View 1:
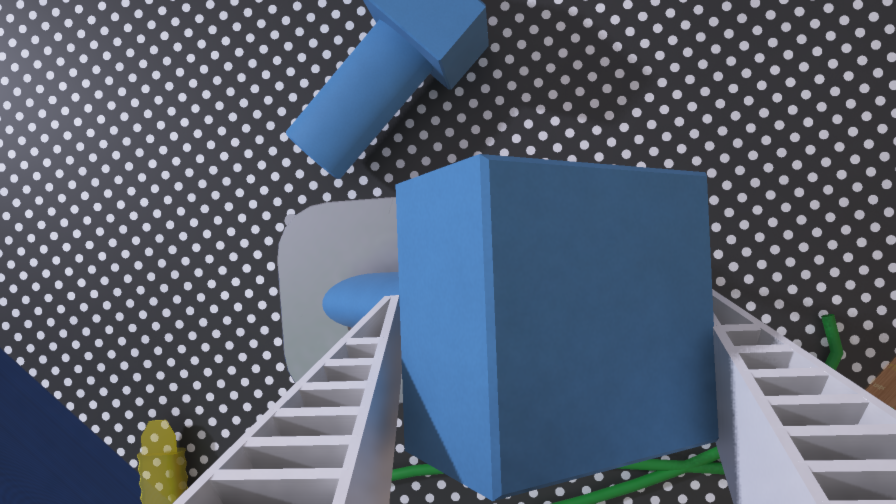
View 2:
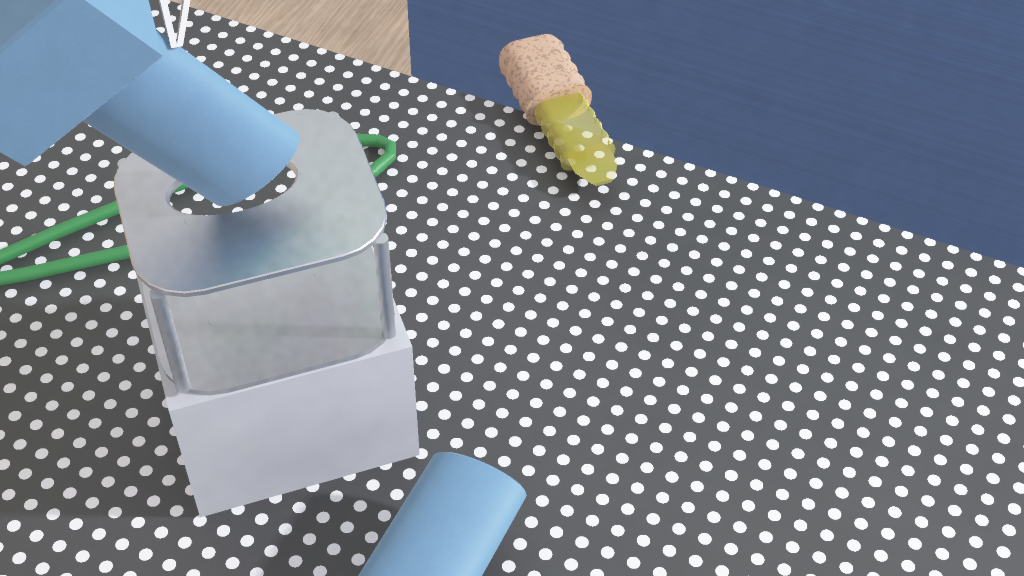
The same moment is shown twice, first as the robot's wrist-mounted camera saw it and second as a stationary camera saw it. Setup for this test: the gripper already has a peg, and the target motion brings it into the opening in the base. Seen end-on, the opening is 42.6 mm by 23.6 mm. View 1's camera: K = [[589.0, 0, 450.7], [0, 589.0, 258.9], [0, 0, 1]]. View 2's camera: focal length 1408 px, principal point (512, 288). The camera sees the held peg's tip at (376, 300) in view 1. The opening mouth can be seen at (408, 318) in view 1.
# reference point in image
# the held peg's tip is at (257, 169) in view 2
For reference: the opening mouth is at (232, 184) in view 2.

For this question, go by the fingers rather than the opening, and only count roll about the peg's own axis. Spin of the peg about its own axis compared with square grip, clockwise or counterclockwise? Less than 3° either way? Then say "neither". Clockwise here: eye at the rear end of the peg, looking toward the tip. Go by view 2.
neither
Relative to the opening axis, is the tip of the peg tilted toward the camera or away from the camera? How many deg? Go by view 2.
Away, 5°
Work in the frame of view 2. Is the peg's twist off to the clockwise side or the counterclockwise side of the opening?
clockwise
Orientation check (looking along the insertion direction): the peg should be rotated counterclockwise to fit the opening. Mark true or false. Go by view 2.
True
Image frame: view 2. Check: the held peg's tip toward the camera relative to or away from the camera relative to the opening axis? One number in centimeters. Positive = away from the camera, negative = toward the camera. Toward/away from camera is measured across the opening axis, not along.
-0.7
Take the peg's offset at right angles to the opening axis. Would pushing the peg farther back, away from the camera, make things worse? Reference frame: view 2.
No
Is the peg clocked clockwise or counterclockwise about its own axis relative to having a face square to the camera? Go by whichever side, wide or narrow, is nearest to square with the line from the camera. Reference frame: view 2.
Clockwise
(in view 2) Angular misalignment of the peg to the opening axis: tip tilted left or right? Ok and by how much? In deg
Right, 35°
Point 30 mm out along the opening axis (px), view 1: (391, 330)
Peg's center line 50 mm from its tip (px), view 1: (450, 305)
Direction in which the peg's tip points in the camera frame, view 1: [-0.49, 0.04, 0.87]
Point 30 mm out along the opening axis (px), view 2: (219, 117)
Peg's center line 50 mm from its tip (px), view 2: (146, 94)
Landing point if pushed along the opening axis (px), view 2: (261, 194)
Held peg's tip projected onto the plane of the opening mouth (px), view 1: (383, 297)
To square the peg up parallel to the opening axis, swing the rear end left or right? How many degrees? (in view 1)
Left, 35°
